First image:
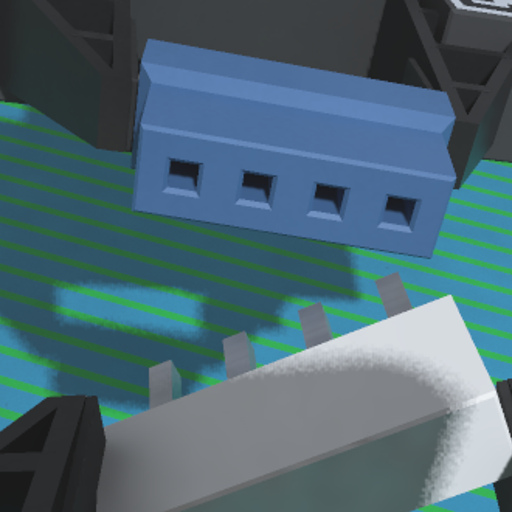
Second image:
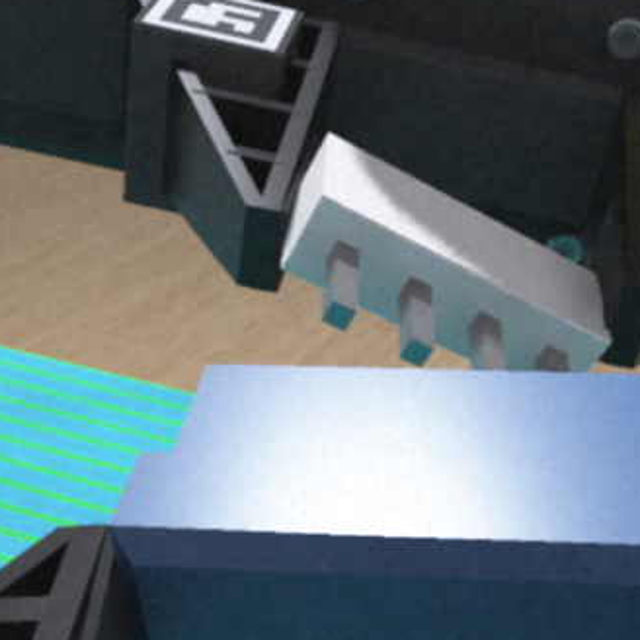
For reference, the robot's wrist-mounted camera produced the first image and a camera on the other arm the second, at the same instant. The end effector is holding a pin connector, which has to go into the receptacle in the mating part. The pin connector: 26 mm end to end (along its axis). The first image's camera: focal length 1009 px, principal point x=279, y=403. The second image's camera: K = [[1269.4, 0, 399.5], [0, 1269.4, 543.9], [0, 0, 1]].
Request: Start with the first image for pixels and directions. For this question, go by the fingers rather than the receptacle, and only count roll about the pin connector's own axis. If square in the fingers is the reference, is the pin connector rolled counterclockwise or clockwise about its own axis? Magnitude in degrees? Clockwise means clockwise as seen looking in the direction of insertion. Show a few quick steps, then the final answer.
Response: Across its leading end, its midline runs from x=154, y=376 to x=401, y=281
Square in the fingers, that would run from x=142, y=342 to x=406, y=317
So it's rolled about 19° counterclockwise
Answer: Counterclockwise, 19°
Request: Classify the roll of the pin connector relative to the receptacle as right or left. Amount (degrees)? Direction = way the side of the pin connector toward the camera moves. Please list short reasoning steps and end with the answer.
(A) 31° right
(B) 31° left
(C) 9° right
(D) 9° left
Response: Across its leading end, its midline runs from x=154, y=376 to x=401, y=281
Matched to the receptacle, that would run from x=141, y=317 to x=402, y=341
So it's rolled about 31° left
Answer: B
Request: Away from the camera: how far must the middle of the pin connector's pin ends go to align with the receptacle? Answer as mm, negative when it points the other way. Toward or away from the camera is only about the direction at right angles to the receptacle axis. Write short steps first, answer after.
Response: The first image: leading end at x=275, y=330, receptacle at x=292, y=196
The second image: leading end at x=453, y=371, receptacle at x=428, y=421
Let g be the gap along the axis, d the offset away from the first image's camera, and s the offset to the right in the first image
s ≈ -2.0 mm
In the first image it looks 12.9 mm out along the axis: 0.44 g + 0.9 d + 0.02 s = 12.9
In the second image it looks 5.0 mm out along the axis: 0.57 g - 0.82 d + 0.05 s = 5.0
Solving: g = 17.4 mm, d = 5.9 mm
Answer: -5.9
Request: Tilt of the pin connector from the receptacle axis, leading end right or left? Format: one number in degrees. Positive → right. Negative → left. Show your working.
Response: Leading end at x=275, y=330
20 mm back along its center line: x=301, y=460
If it were straight, that would be at x=276, y=462
The difference has a component of 25.0 px right
At about 12.0 px/mm, that's 25.0 / 12.0 = 2.1 mm
Its rear end leans asin(2.1 / 20) = 6° that way, so its leading end points left
Answer: -6
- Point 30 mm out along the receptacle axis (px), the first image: x=297, y=353
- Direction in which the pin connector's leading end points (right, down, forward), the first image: [-0.11, -0.60, 0.79]
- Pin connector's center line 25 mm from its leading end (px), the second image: x=446, y=241
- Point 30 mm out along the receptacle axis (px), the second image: x=454, y=246
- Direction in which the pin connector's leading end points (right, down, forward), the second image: [0.00, 0.66, -0.75]
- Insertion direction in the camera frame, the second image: [-0.10, 0.64, -0.76]
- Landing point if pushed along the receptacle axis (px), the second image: x=439, y=484
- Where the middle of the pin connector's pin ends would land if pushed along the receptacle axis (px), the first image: x=275, y=244
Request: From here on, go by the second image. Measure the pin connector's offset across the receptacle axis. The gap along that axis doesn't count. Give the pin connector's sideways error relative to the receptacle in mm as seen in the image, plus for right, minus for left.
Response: +1.6 mm
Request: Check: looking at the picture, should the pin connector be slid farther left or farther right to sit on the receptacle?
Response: Farther left
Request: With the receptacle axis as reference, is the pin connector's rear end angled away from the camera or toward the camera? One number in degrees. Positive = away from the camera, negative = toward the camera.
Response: -1
